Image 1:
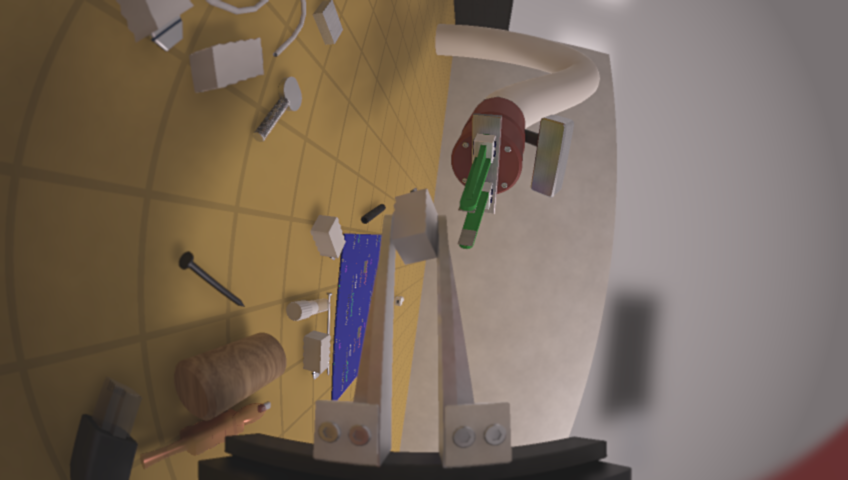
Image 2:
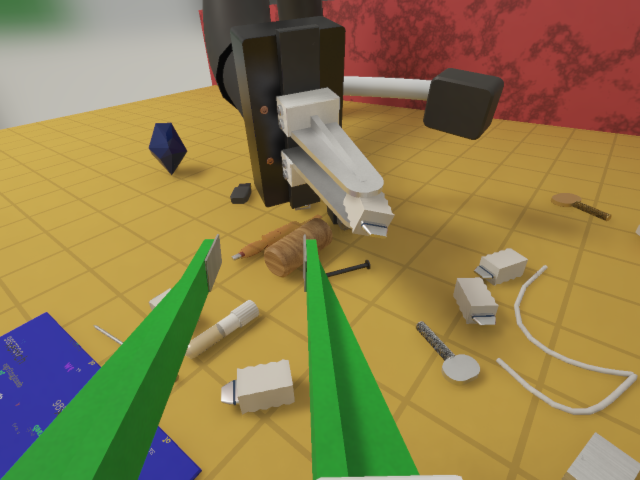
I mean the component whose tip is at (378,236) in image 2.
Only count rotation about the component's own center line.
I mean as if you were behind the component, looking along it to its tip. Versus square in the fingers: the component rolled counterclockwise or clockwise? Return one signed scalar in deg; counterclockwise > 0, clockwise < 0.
19
